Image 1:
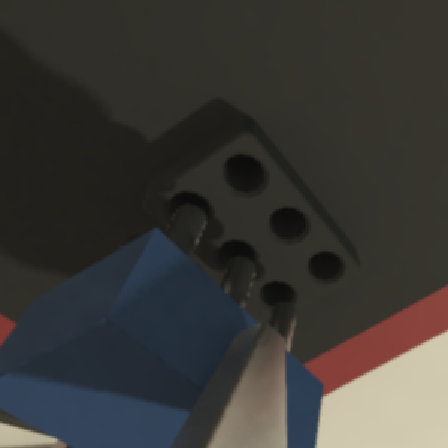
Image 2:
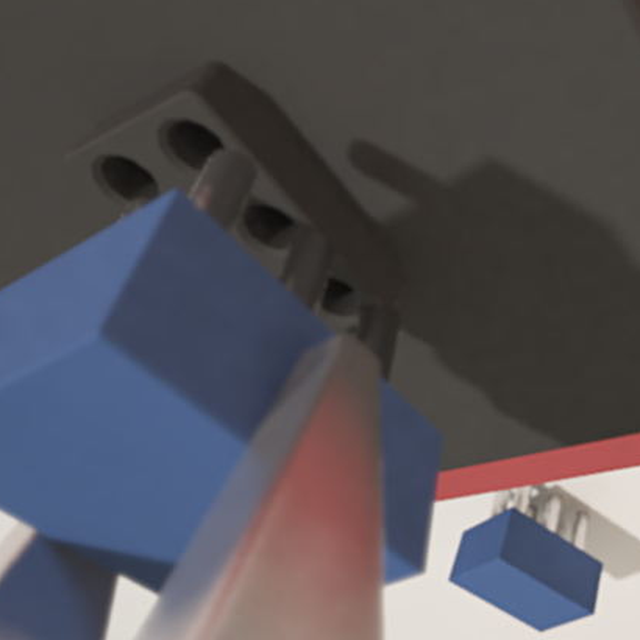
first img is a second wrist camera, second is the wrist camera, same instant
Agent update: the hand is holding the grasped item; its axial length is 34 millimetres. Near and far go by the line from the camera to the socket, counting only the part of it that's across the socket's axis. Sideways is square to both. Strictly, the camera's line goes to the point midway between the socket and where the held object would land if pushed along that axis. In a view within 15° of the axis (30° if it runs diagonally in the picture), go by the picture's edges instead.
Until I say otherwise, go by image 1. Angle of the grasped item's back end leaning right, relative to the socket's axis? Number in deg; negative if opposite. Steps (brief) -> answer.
Leading end at (216, 280)
30 mm back along its center line: (165, 414)
If it were straight, that would be at (203, 407)
The difference has a component of 38.6 px left
At about 7.62 px/mm, that's 38.6 / 7.62 = 5.1 mm
Its back end leans asin(5.1 / 30) = 10° that way, so its leading end points right
Final answer: -10
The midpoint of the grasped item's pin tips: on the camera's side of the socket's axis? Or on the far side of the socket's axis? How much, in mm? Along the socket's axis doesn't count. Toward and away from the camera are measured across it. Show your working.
Image 1: leading end at (216, 280), socket at (261, 241)
Image 2: leading end at (273, 270), socket at (235, 245)
Let g be the gap along the axis, d the offset away from image 1's camera, and s the offset to the right in image 1
s ≈ -7.6 mm
In image 1 it looks 7.3 mm out along the axis: 0.54 g + 0.84 d + 0.06 s = 7.3
In image 2 it looks 0.1 mm out along the axis: 0.77 g - 0.58 d + 0.27 s = 0.1
Solving: g = 6.6 mm, d = 5.0 mm
Final answer: 5.0 mm to the far side
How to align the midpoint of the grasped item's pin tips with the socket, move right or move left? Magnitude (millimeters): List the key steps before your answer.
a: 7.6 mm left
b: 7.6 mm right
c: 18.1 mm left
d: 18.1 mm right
Leading end at (216, 280), socket at (261, 241)
Gap along the axis ≈ 6.6 mm
Pushed straight in, it lands at (218, 259)
Its miss has a component of 42.3 px left
Scale that way ≈ 5.57 px/mm
Offset = 42.3 / 5.57 = 7.6 mm
Final answer: b
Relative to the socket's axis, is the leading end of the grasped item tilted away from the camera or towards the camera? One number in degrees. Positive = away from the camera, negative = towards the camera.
-4
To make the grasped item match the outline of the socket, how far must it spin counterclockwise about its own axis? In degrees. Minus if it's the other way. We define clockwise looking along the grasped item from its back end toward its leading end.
-1
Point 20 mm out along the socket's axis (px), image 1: (261, 309)
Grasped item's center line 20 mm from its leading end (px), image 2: (224, 400)
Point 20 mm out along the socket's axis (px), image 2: (152, 362)
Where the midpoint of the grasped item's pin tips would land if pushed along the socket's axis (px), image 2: (295, 234)
